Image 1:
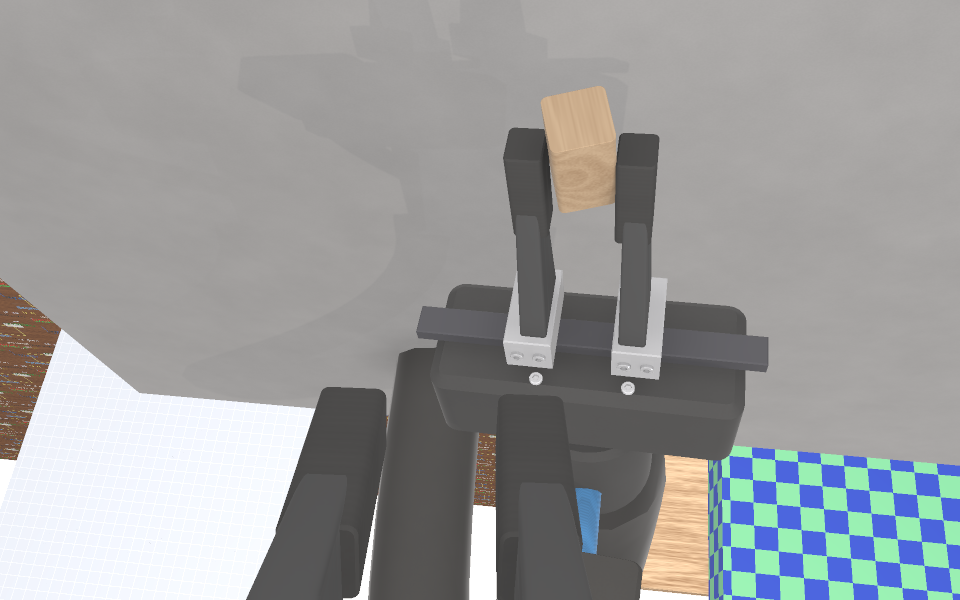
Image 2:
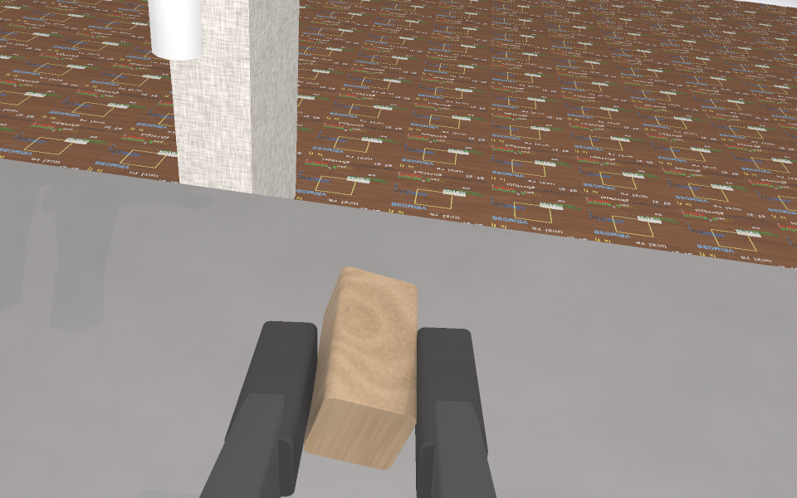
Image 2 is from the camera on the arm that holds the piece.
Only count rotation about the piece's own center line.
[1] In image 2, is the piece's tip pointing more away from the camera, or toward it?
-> away

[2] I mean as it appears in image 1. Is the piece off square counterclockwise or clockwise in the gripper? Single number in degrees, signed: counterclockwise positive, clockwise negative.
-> +17

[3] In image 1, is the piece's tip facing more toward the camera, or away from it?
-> toward

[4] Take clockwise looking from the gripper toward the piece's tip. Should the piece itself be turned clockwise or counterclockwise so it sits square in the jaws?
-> counterclockwise

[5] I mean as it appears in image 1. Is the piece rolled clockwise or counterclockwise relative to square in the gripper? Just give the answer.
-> counterclockwise

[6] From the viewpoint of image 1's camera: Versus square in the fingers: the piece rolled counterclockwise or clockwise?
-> counterclockwise
